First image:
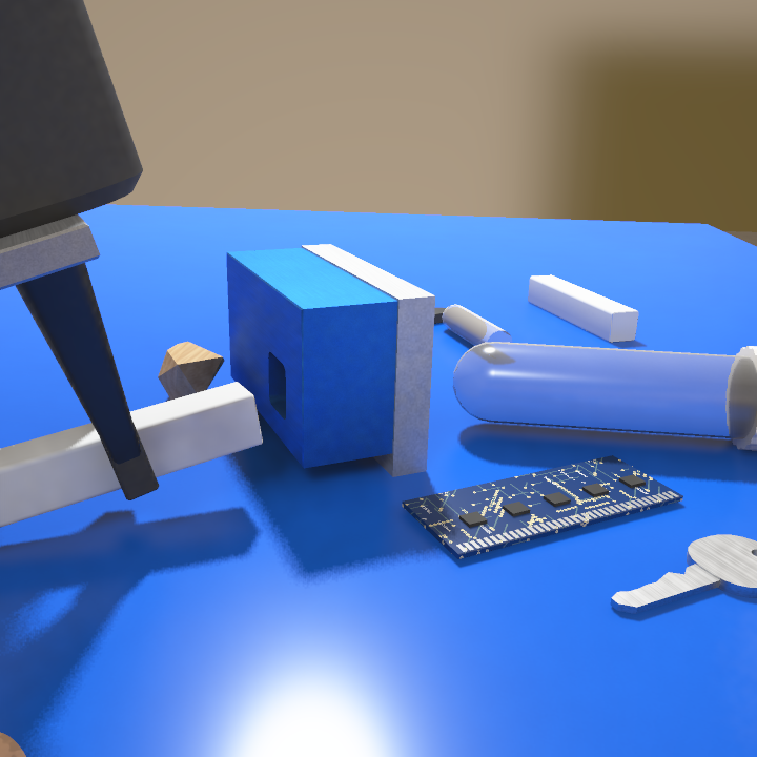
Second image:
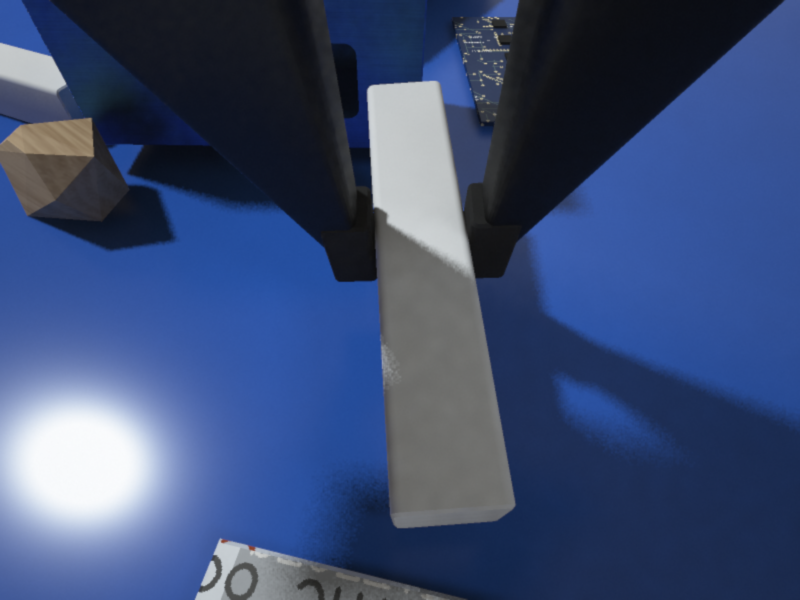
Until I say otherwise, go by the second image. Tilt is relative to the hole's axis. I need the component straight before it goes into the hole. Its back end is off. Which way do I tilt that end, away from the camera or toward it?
Toward the camera.

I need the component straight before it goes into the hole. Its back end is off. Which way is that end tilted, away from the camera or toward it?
Away from the camera.

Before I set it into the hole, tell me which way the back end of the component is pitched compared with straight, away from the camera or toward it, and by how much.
Away from the camera by 8°

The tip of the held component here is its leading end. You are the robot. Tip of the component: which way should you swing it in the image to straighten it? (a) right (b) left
a

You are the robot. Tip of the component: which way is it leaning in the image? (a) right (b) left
b

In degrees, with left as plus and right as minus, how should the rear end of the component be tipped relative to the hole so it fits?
+5°

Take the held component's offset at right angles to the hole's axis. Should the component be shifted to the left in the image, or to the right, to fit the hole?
It should be shifted to the left.

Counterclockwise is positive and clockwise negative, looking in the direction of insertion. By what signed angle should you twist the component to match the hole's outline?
-3°

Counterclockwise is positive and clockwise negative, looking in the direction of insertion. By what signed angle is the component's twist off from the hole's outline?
+3°

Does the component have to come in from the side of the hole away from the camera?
No
